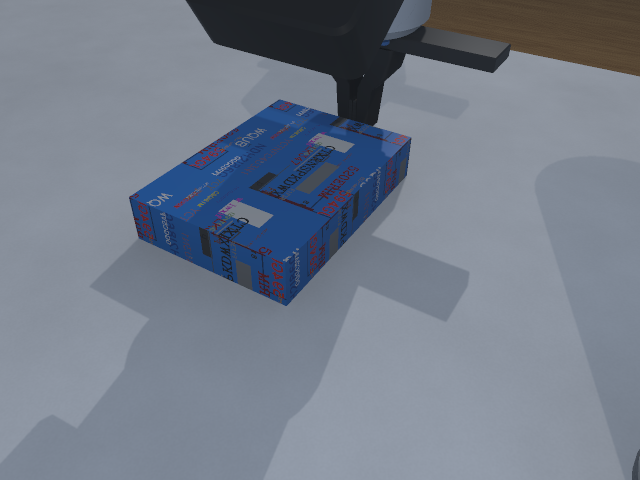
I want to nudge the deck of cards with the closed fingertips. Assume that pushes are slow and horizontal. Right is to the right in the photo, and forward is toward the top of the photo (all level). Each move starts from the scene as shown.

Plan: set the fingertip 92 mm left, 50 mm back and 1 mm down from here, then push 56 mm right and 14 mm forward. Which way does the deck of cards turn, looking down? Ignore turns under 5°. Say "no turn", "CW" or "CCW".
CW

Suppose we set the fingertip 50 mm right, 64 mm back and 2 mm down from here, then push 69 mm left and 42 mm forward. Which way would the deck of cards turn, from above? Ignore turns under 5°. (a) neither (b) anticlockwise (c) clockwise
b

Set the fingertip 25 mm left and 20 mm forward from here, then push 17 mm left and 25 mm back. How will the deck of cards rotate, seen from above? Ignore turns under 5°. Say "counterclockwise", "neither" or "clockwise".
counterclockwise

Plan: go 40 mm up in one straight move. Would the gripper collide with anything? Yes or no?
No

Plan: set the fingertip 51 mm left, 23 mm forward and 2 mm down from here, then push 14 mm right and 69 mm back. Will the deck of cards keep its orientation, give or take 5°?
No

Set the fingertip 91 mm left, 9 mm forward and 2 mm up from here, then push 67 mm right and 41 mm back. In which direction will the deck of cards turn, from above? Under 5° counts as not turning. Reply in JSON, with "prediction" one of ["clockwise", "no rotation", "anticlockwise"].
{"prediction": "clockwise"}

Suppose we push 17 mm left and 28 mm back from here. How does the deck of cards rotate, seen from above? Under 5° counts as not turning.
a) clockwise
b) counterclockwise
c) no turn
c

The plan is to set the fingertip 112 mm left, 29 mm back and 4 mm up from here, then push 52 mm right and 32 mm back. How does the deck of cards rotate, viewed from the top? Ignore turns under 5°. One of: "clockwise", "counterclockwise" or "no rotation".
counterclockwise

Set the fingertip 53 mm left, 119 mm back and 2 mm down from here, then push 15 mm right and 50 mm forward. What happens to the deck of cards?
It slides along with almost no turn.

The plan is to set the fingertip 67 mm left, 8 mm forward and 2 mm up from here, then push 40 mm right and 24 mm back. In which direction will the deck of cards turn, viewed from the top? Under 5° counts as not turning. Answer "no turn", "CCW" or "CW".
CW

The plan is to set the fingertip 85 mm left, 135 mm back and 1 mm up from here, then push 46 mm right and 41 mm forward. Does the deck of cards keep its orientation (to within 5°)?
No.
